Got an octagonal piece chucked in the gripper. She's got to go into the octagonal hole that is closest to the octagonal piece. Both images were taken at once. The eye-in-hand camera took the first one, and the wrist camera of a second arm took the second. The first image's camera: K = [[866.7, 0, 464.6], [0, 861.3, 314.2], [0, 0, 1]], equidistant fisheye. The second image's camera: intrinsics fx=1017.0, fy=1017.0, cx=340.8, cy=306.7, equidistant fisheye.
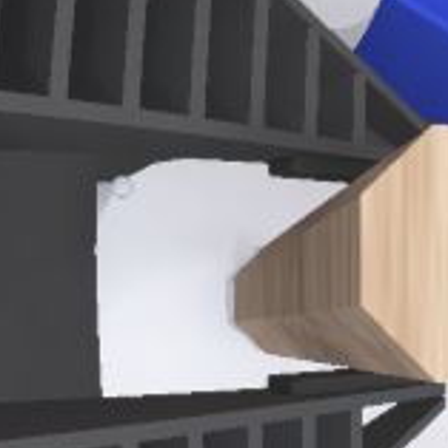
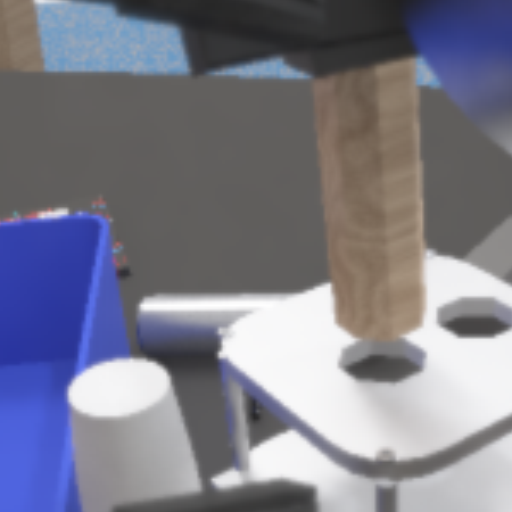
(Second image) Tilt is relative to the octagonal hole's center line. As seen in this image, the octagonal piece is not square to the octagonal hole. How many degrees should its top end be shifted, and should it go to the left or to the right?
1.6 degrees, to the right
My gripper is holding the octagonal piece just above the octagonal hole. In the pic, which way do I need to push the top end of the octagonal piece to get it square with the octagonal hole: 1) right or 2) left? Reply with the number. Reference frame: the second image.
1
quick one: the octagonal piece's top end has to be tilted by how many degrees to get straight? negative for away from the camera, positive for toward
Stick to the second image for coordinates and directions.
-2.6°
